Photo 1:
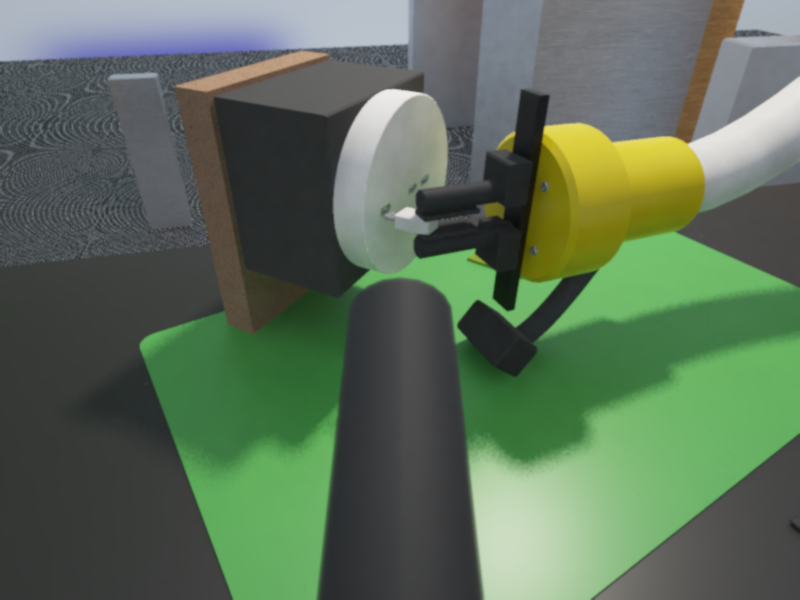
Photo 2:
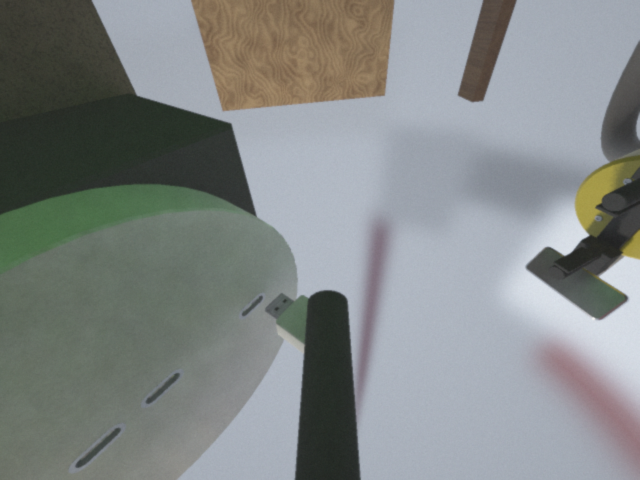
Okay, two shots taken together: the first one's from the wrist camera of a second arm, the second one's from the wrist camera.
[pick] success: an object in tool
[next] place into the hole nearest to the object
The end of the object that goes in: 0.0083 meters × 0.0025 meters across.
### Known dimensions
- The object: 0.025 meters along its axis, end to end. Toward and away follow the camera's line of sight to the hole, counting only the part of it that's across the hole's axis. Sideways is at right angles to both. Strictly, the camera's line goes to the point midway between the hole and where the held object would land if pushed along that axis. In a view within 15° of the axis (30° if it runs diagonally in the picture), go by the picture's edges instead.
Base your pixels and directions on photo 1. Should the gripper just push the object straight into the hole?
No. Twist the object 3° counterclockwise, as seen from its back end. Shift the object 2.3 mm up in the image and 4.5 mm farther from the camera. Then guide it straight in.
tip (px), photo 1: (388,215)
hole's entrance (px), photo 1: (385,209)
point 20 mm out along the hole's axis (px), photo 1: (420,218)
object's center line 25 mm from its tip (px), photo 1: (433,225)
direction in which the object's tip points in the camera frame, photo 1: [-0.87, -0.26, 0.43]
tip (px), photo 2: (273,301)
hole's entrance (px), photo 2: (252,305)
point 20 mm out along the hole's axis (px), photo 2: (299,341)
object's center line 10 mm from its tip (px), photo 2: (297,318)
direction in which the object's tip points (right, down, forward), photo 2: [-0.81, -0.39, 0.43]
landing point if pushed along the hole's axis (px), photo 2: (264,295)
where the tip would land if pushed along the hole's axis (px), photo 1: (380,213)
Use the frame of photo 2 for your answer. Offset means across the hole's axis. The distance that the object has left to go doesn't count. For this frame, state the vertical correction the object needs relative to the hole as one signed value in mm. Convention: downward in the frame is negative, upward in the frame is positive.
-4.8 mm
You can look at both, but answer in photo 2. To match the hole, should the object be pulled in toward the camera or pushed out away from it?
Pulled in
